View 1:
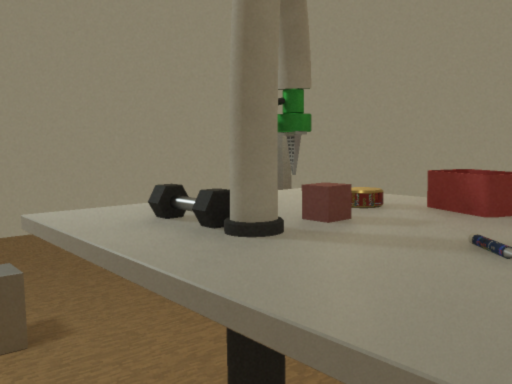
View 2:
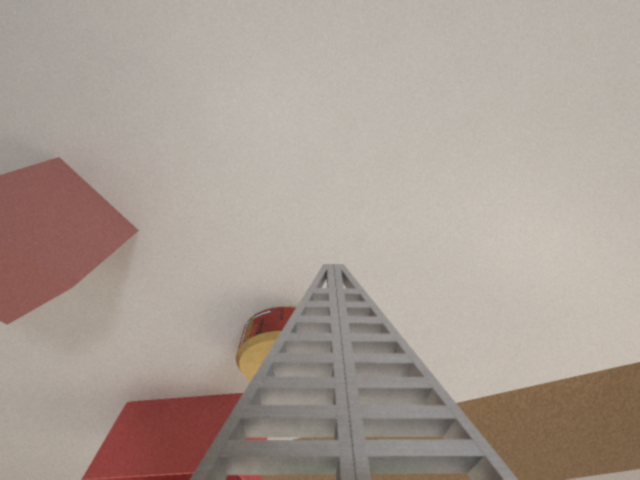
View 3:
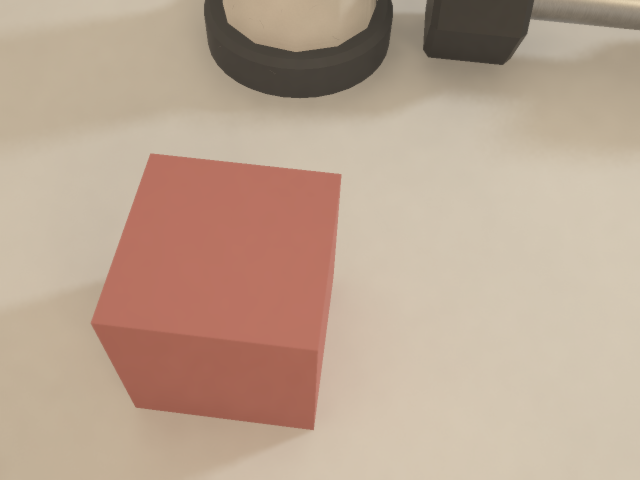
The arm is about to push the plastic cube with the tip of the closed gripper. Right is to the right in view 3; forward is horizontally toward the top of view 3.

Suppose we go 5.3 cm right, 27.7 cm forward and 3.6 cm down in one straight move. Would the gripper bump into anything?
Yes
